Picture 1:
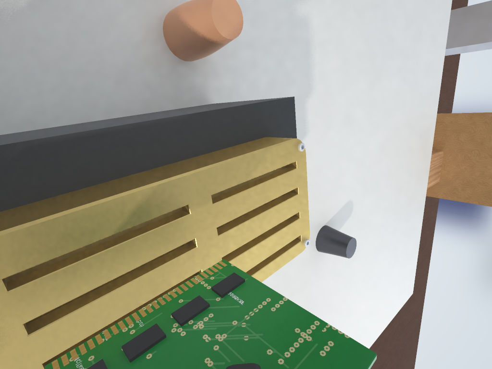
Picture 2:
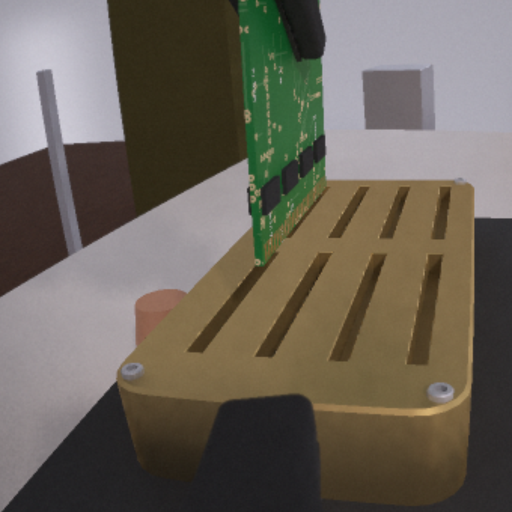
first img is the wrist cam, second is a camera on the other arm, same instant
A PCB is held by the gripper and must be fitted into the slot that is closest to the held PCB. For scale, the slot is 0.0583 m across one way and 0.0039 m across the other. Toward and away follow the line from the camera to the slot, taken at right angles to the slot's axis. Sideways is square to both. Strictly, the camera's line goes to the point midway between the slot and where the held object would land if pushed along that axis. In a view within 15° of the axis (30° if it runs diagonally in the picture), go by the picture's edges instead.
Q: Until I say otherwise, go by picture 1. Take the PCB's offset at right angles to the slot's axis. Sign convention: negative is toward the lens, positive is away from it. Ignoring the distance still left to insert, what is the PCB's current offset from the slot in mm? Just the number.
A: 1.0
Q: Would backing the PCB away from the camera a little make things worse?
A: Yes
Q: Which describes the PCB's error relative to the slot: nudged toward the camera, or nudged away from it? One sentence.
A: It's nudged away from the camera.
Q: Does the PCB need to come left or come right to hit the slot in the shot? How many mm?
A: Left, 0.6 mm
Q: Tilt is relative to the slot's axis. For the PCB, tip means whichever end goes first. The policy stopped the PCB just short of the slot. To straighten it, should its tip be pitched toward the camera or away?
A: Its tip should be pitched away from the camera.
